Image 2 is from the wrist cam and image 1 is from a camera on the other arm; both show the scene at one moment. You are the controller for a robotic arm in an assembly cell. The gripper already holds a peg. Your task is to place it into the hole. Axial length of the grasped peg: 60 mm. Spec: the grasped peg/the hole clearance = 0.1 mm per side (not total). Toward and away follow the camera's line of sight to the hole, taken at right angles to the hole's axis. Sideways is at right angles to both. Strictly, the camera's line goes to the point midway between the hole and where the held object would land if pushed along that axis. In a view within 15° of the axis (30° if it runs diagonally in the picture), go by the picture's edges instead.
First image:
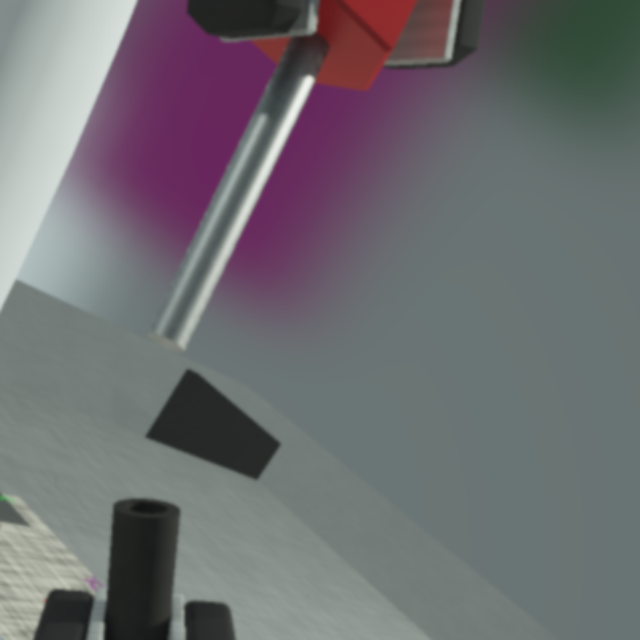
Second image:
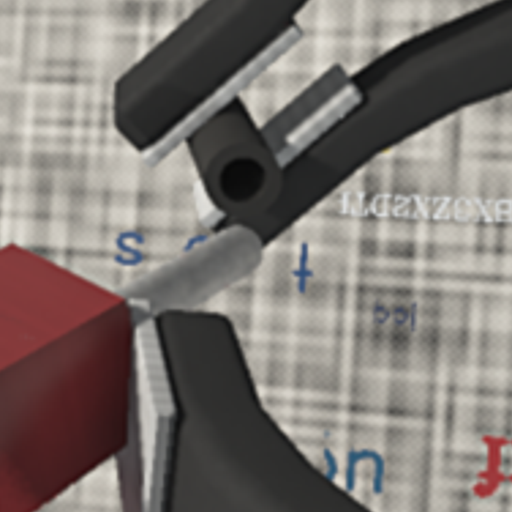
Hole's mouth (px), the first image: (146, 507)
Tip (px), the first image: (165, 342)
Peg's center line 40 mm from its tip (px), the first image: (321, 20)
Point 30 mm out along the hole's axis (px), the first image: (170, 232)
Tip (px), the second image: (239, 250)
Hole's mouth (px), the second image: (242, 180)
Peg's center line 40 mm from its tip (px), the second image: (22, 377)
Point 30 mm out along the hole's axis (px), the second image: (288, 273)
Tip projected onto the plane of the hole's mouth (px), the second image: (217, 196)
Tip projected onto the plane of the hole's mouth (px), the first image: (151, 500)
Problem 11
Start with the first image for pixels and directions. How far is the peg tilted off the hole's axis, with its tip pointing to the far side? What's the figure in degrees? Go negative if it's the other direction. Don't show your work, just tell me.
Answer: -22
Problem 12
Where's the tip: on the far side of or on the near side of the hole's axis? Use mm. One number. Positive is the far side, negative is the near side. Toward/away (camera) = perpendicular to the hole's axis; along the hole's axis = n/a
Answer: 2.9
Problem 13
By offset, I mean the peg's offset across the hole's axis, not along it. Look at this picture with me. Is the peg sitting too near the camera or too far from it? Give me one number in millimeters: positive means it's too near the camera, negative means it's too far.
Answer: -2.9 mm
